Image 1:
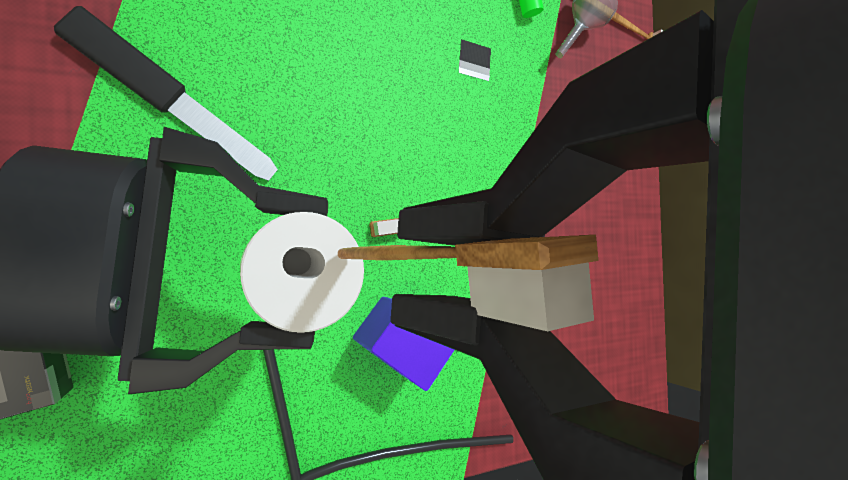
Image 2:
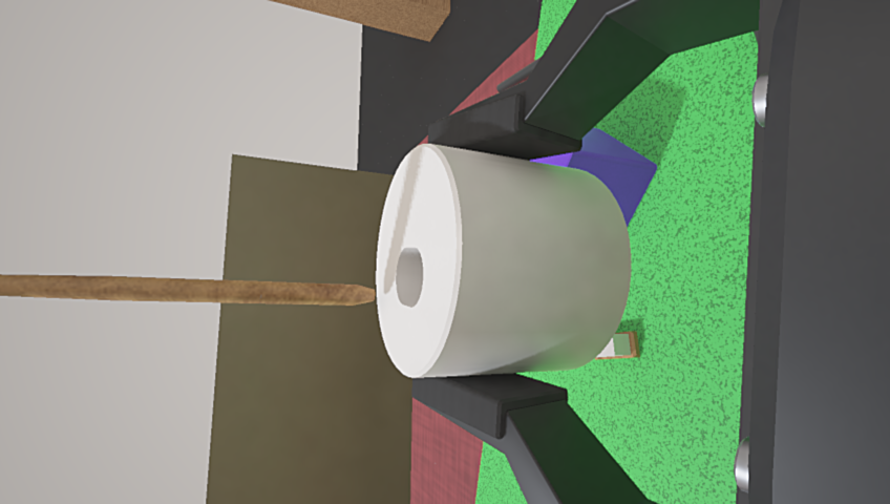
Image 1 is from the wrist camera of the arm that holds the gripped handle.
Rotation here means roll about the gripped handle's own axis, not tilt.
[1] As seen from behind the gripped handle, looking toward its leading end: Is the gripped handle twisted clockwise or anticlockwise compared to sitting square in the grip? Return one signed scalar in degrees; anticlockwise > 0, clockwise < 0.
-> 11
